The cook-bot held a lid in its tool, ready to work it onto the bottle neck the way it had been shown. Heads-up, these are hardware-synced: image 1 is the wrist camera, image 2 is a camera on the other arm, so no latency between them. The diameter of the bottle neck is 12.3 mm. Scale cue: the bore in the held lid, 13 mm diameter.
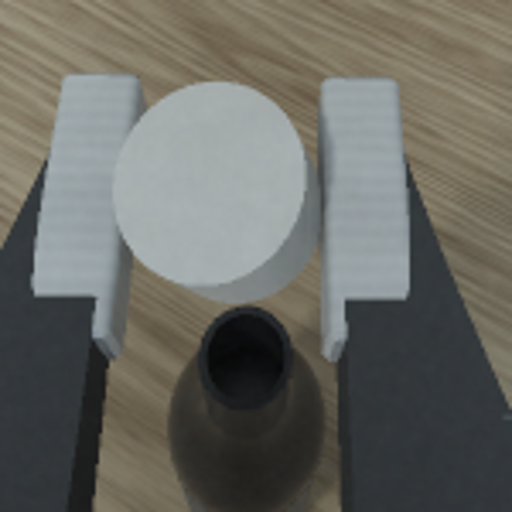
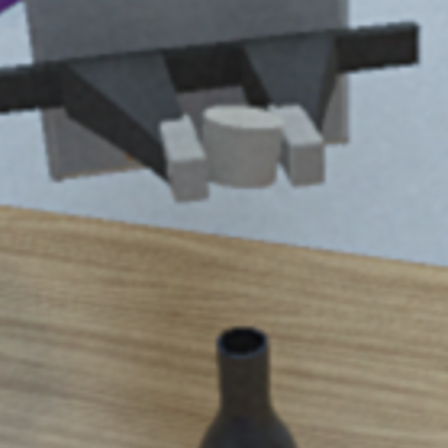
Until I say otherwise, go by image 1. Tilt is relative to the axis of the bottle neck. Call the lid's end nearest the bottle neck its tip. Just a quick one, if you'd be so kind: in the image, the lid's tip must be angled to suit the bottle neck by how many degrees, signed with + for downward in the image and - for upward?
+10.8°

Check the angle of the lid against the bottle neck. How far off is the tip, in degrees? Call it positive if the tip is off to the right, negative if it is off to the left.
+10.4°

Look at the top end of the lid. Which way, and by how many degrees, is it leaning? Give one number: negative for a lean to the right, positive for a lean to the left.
+10.4°

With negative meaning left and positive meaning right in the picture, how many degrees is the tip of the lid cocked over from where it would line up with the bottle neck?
10.4°

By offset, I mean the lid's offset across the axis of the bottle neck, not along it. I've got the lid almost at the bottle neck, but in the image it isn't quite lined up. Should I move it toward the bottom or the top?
bottom
